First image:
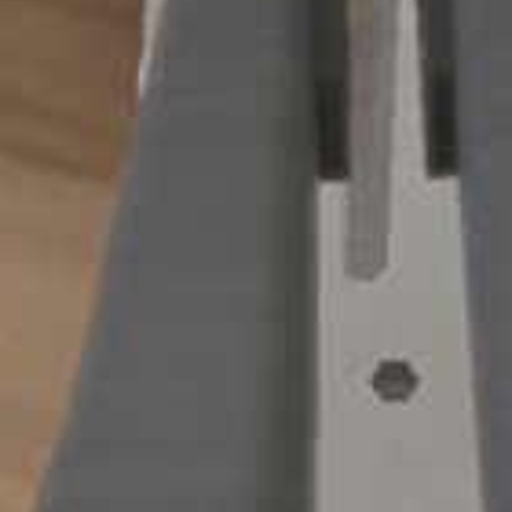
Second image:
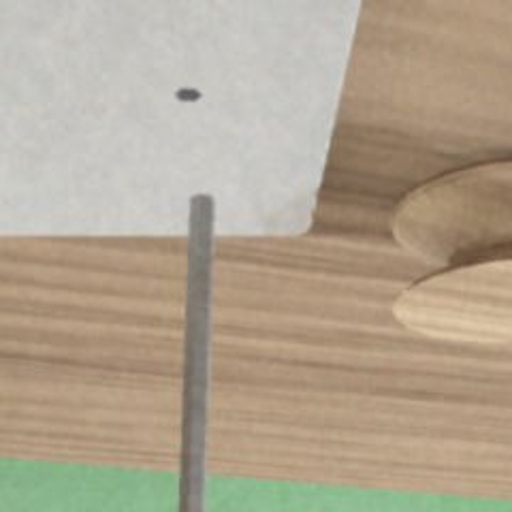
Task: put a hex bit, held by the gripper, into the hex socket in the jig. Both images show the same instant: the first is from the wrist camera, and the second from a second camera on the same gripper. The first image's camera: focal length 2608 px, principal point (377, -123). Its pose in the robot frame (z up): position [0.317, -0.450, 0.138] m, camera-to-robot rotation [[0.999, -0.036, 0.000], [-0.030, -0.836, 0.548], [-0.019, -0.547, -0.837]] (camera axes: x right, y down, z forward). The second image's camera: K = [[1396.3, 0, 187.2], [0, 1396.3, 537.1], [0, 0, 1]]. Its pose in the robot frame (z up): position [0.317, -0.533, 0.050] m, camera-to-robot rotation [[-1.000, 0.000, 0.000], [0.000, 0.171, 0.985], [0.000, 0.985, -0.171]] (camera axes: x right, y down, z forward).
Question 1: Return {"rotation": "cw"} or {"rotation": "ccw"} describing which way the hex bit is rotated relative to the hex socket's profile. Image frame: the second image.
{"rotation": "cw"}
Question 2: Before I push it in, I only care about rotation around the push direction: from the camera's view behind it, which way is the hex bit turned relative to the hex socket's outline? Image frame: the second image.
Clockwise
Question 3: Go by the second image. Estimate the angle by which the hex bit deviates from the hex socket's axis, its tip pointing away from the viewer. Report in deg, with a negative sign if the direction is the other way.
2
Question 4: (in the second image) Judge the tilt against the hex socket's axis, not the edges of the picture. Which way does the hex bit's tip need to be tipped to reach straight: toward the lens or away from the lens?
Toward the lens, by 2°.
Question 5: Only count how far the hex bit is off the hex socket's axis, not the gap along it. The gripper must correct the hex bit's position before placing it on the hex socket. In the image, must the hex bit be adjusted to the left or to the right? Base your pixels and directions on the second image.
To the left
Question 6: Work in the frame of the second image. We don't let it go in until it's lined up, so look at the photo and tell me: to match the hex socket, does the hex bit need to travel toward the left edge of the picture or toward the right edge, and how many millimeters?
Toward the left edge, 1.7 mm
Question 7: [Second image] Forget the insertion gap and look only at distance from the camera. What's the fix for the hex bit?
Move it toward the camera.
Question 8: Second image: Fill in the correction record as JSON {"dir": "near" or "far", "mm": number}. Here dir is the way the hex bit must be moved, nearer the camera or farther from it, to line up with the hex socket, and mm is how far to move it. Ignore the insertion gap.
{"dir": "near", "mm": 3.6}
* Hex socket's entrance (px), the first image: (394, 380)
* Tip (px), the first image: (363, 262)
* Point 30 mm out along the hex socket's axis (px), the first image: (387, 181)
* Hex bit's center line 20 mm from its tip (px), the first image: (367, 125)
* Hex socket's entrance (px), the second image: (187, 95)
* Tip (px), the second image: (202, 198)
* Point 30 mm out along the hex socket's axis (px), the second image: (187, 342)
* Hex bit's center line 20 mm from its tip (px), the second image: (197, 360)
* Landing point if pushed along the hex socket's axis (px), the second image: (202, 109)
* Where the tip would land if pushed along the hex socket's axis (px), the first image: (367, 331)
